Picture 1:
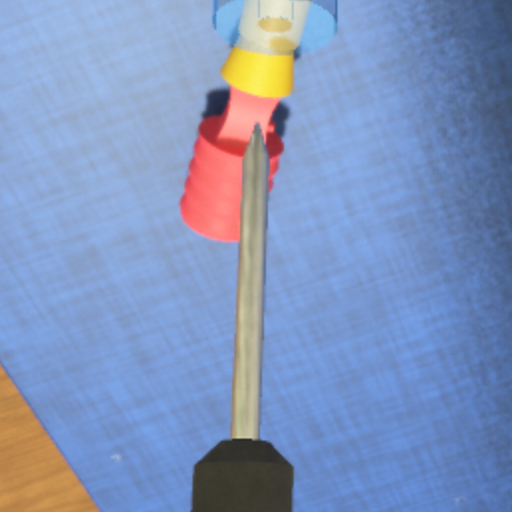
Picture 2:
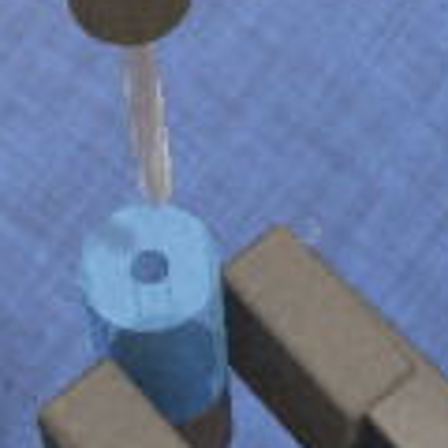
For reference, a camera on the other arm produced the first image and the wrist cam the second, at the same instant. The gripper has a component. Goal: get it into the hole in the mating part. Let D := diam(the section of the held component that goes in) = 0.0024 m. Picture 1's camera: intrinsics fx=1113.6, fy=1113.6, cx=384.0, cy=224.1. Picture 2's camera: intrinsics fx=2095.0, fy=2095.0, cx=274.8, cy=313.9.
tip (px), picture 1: (257, 122)
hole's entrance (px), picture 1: (275, 26)
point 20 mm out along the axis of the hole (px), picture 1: (268, 229)
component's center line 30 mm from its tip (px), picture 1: (244, 461)
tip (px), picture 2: (159, 208)
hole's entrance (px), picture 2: (148, 266)
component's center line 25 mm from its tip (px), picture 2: (135, 37)
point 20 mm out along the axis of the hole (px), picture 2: (130, 148)
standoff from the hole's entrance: 10.2 mm
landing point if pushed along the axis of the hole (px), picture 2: (167, 265)
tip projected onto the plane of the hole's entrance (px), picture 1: (261, 21)

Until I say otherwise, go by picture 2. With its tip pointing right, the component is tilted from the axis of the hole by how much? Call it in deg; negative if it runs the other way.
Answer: 0

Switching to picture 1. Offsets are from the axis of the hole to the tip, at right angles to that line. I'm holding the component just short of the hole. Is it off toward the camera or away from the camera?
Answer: It's off toward the camera.

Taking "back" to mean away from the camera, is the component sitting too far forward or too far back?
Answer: too far forward

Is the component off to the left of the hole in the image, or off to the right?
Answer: It's off to the left.

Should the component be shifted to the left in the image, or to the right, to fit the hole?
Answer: It should be shifted to the right.

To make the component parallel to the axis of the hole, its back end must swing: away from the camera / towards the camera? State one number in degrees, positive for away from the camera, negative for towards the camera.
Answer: 0
